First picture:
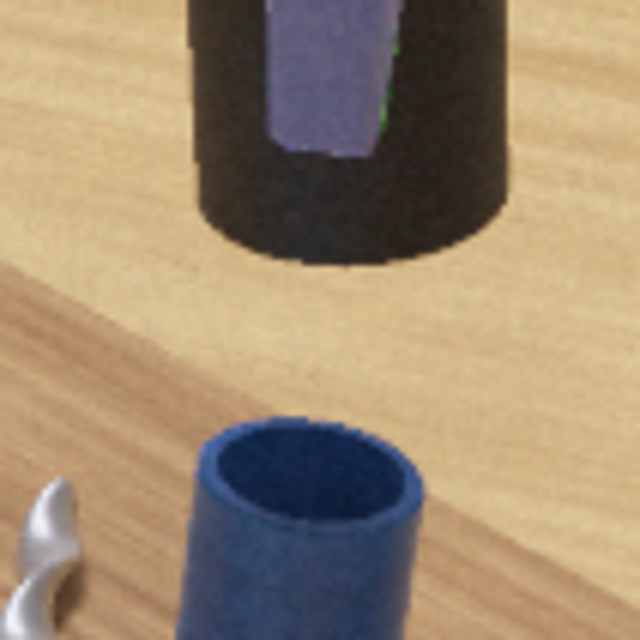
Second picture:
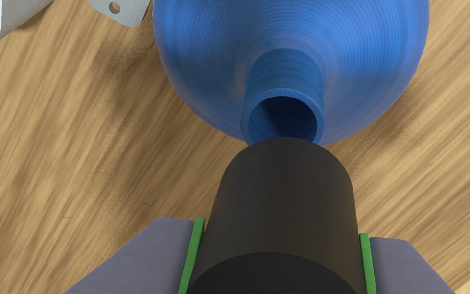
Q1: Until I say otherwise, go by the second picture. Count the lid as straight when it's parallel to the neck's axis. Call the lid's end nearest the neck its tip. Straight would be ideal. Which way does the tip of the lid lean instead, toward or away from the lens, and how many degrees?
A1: Away from the lens, 8°
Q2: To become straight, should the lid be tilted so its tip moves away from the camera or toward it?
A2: It should be tilted so its tip moves toward the camera.
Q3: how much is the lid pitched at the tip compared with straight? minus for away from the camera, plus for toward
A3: -8°
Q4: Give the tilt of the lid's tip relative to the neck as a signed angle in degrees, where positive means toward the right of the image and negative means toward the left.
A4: +2°
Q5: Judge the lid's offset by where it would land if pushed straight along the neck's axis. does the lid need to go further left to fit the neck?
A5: yes
